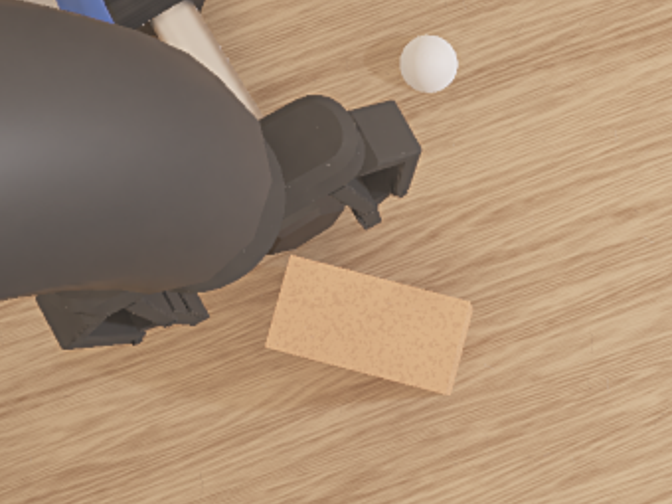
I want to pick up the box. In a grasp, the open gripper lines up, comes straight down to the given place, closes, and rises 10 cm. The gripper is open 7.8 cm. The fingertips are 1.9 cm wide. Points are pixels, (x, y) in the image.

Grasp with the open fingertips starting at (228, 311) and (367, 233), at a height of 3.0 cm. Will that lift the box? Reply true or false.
false
